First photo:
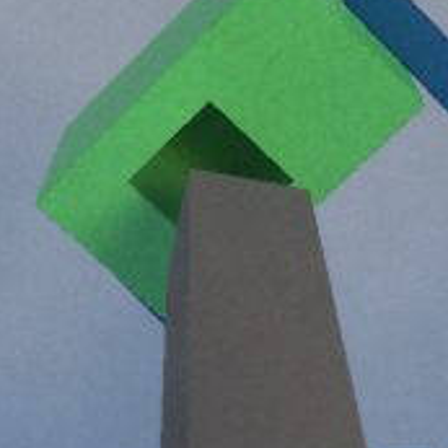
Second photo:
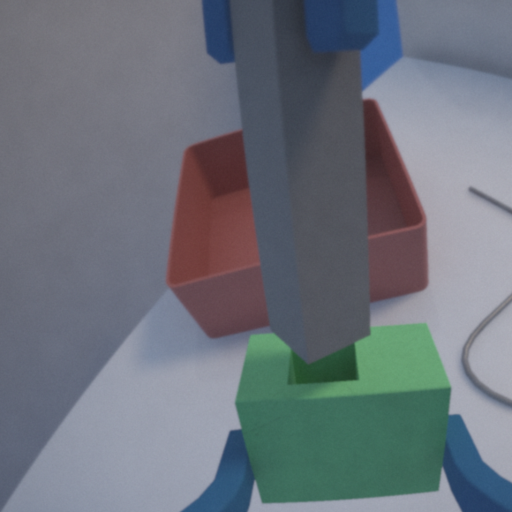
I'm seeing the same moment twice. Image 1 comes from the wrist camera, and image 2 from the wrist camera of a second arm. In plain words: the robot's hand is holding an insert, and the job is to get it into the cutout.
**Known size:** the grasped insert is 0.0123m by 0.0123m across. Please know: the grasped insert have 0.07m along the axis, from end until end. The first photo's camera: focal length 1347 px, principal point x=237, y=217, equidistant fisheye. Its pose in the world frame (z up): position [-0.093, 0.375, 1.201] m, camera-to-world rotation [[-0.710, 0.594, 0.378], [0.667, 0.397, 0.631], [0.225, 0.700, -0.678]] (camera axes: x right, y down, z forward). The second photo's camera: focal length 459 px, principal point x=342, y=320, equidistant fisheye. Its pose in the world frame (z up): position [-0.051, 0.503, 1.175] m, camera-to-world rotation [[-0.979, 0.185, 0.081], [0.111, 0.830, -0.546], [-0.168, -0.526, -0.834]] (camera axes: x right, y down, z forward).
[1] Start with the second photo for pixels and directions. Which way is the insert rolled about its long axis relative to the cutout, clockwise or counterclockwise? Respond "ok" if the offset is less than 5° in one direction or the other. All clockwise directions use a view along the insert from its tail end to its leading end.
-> Counterclockwise
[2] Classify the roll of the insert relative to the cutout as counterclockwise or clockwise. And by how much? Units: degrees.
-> 33° counterclockwise
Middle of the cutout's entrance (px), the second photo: x=322, y=361
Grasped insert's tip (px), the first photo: x=237, y=234
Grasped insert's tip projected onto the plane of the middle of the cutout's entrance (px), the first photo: x=237, y=204
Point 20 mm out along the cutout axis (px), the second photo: x=313, y=262
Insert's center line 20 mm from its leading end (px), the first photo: x=244, y=323
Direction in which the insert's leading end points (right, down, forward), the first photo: [-0.03, -0.38, 0.92]
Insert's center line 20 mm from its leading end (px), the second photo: x=309, y=220
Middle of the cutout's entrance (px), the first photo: x=210, y=181
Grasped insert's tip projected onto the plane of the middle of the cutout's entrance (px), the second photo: x=323, y=374
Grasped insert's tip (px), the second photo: x=319, y=332
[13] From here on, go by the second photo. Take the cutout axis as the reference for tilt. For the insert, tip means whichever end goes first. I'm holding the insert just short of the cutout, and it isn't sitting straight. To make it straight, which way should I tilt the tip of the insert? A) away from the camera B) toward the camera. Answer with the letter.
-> B
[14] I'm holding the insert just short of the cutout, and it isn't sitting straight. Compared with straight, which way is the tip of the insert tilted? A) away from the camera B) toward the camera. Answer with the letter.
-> A
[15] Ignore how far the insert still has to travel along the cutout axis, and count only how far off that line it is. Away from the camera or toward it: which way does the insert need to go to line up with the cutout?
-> away
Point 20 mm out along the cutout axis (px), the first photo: x=206, y=251
